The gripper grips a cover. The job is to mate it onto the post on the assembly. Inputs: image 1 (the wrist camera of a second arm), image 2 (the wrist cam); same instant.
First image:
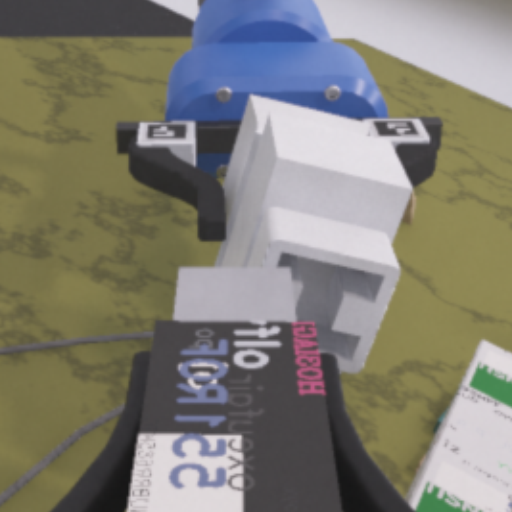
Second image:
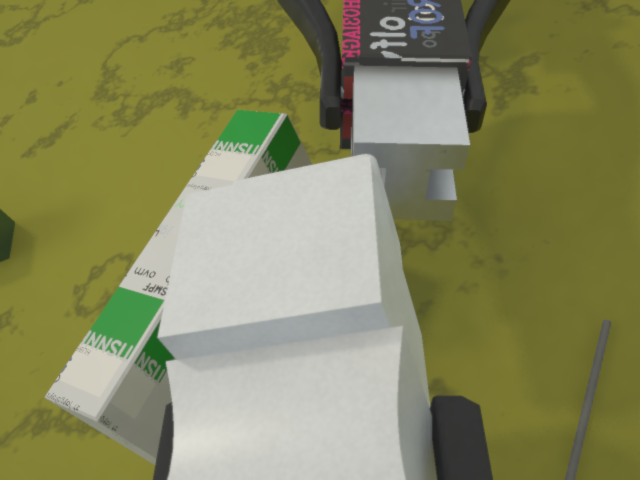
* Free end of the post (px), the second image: [406, 184]
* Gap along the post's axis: 7.6 mm
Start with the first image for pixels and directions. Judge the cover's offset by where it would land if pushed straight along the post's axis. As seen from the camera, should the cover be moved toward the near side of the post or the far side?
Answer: near
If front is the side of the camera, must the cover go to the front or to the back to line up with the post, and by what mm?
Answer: To the front, 4.1 mm.
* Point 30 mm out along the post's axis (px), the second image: [414, 303]
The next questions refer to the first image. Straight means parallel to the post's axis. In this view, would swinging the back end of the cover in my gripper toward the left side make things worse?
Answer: Yes
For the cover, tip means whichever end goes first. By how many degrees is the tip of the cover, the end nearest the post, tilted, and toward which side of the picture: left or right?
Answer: 2° to the right
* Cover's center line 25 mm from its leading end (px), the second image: [319, 317]
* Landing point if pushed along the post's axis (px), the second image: [321, 190]
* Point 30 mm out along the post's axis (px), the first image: [234, 251]
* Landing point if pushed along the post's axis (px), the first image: [320, 327]
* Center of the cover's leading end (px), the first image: [317, 308]
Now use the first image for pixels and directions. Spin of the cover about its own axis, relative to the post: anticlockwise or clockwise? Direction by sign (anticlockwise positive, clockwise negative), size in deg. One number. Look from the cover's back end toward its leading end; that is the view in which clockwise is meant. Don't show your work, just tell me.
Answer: +15
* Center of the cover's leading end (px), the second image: [319, 217]
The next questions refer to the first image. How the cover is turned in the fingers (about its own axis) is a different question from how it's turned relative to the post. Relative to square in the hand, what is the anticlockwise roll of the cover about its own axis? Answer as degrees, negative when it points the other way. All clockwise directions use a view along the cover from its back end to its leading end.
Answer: +15
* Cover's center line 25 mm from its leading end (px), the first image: [305, 252]
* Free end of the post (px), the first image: [234, 315]
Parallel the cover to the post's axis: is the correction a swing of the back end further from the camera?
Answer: Yes
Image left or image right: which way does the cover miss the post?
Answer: Image right
